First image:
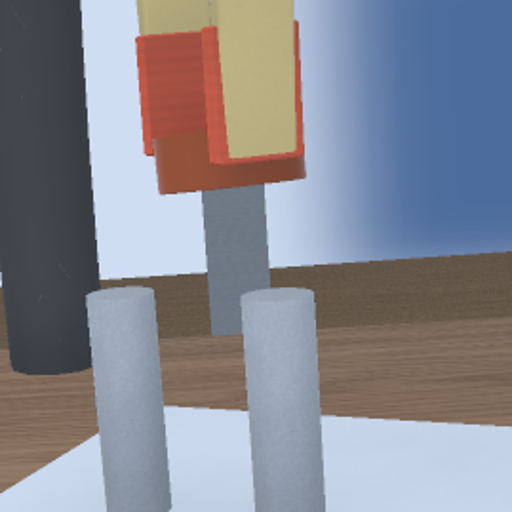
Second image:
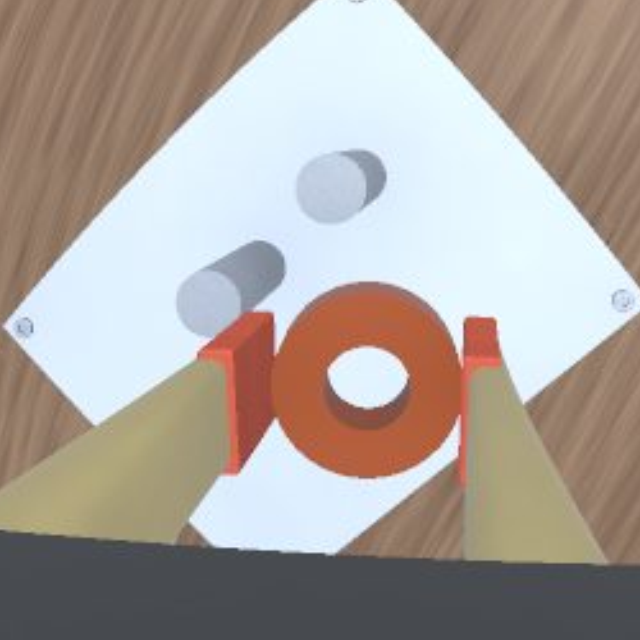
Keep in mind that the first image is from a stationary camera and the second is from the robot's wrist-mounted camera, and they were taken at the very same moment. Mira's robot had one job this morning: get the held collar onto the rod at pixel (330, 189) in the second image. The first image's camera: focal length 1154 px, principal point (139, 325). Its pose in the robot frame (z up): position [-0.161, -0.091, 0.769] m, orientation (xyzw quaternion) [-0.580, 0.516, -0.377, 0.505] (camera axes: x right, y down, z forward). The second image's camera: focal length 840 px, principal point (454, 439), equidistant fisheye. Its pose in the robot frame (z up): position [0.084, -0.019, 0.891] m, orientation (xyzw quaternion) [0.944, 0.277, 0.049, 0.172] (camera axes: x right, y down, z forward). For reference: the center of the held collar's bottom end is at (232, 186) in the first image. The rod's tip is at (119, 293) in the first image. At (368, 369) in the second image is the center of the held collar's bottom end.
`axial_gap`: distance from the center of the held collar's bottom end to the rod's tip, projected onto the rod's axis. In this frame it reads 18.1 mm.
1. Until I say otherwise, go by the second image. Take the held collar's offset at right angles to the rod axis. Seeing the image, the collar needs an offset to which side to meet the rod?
The left
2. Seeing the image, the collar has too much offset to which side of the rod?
The right
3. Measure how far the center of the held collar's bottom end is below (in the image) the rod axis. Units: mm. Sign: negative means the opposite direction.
31.6
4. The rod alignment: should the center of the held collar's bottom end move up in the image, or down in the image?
Up
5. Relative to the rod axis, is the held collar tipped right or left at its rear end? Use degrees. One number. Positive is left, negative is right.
-5
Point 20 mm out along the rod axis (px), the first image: (111, 196)
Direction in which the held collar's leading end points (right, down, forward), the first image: [0.11, 0.99, 0.13]
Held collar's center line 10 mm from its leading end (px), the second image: (367, 385)
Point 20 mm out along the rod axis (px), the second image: (313, 196)
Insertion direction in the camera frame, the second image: [0.00, -0.35, 0.94]
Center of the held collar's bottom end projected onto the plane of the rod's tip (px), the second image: (377, 344)
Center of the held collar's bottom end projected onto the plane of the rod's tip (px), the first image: (237, 267)
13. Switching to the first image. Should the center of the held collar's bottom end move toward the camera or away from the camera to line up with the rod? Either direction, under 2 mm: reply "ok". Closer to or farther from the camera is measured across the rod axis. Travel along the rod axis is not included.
Toward
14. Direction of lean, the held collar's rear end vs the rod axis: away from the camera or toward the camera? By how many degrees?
4° away
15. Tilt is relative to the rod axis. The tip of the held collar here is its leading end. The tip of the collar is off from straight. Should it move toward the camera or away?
away
